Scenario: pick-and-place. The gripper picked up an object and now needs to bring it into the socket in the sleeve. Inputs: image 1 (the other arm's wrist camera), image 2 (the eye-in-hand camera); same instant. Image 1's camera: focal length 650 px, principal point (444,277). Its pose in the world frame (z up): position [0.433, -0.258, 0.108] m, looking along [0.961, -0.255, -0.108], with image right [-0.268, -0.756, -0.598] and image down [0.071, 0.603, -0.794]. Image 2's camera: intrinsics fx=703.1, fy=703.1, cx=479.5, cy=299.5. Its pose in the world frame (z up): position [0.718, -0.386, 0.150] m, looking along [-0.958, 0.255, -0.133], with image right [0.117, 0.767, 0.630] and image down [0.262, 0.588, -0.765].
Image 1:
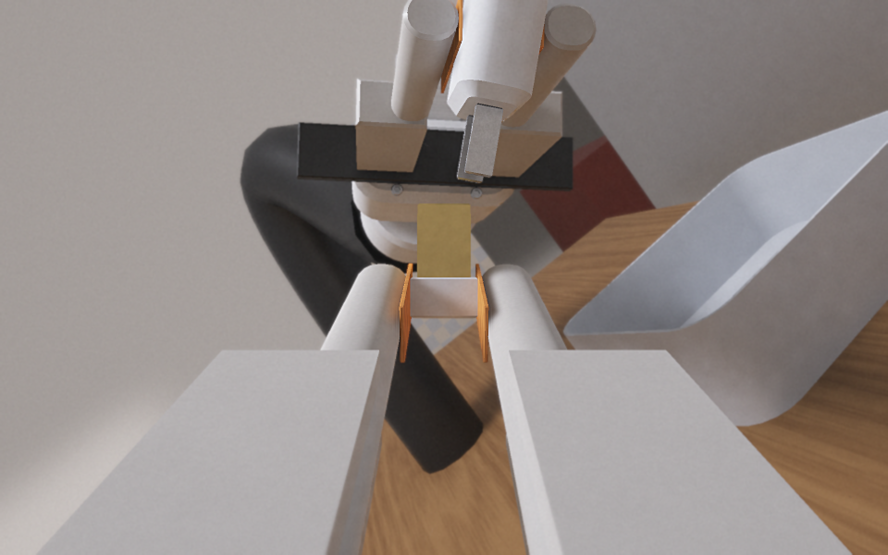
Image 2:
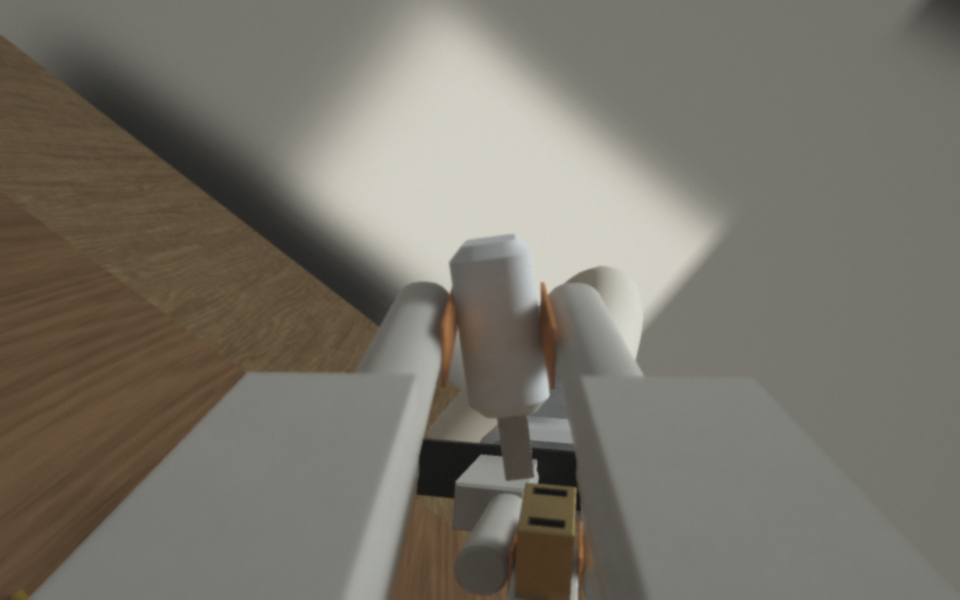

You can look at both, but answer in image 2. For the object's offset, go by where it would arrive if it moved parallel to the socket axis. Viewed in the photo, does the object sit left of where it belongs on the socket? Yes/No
Yes
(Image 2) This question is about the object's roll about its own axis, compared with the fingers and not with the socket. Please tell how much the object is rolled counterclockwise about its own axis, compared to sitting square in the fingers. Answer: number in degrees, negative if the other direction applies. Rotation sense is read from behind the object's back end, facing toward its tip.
0
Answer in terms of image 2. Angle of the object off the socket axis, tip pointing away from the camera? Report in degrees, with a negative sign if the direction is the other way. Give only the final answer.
-6
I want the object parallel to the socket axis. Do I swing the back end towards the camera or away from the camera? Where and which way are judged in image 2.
Towards
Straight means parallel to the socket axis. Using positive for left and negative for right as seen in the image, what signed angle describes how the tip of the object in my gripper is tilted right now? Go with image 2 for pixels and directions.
-9°
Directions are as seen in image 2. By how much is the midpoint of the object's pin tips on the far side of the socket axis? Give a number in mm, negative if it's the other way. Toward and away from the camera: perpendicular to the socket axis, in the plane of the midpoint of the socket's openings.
3.4
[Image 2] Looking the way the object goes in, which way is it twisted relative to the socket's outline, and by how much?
Counterclockwise, 7°
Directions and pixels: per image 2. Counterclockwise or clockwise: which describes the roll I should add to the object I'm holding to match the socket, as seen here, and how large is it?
Clockwise, 7°.
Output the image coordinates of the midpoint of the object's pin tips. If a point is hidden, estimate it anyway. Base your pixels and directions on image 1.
(473,178)
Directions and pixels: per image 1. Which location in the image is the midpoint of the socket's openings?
(444,210)
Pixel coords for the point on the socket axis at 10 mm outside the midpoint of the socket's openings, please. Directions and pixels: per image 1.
(444,170)
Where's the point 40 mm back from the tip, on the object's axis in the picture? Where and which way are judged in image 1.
(502,10)
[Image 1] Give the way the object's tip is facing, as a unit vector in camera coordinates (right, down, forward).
[-0.17, 0.99, 0.02]
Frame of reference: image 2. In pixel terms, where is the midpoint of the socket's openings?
(548,506)
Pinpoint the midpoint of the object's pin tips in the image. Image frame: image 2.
(519,467)
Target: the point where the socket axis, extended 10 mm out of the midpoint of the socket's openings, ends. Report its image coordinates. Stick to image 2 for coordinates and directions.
(550,466)
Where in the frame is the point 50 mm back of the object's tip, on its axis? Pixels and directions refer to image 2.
(490,247)
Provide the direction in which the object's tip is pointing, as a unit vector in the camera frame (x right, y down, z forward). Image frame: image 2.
[0.13, 0.98, 0.14]
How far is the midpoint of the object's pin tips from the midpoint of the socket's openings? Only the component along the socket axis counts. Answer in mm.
7.3 mm
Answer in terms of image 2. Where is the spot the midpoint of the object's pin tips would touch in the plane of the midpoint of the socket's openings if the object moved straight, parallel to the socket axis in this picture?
(518,496)
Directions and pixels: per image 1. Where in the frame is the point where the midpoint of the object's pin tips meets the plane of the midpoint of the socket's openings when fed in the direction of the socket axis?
(473,208)
